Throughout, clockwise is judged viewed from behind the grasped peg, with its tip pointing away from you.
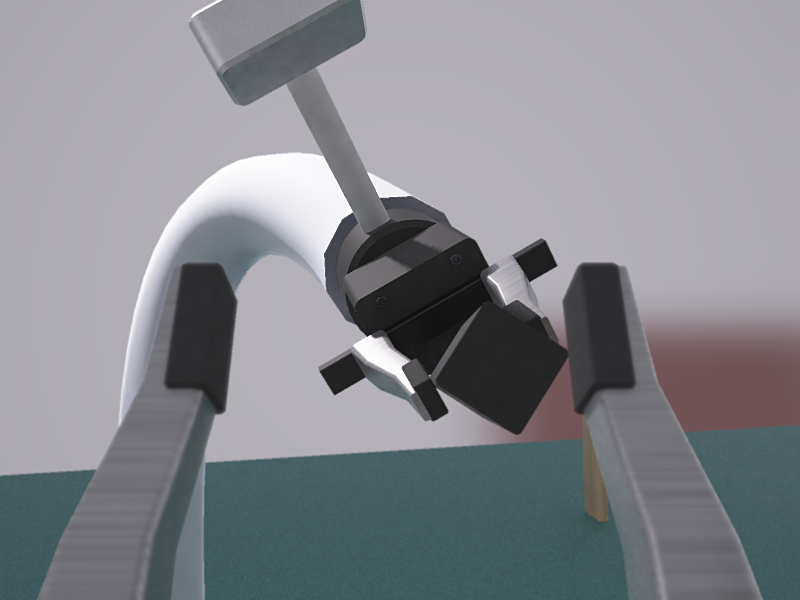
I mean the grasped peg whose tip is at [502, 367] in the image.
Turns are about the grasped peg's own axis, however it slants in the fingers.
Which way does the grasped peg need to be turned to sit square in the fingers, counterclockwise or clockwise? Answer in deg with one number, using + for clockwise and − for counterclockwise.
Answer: -27

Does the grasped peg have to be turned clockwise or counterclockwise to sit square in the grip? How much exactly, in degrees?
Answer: Counterclockwise, 27°
